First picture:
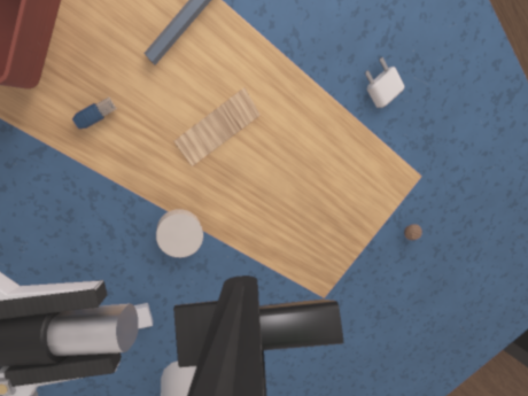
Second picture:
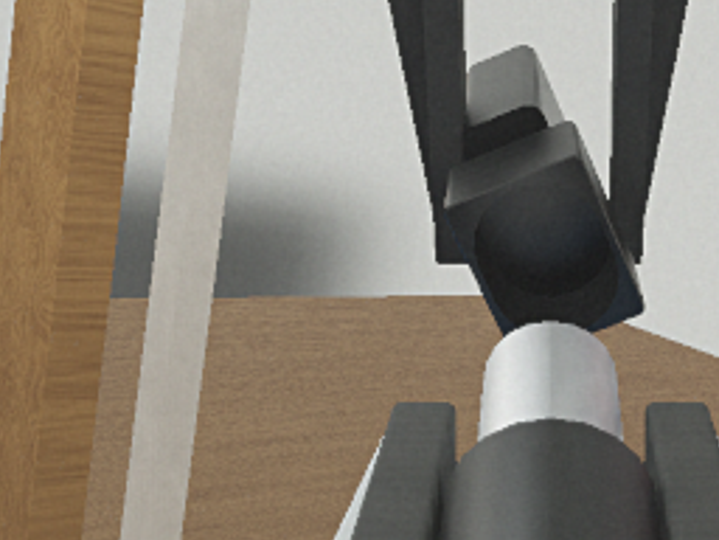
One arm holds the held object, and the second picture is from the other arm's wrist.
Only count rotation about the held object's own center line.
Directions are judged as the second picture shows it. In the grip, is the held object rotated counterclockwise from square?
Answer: Yes
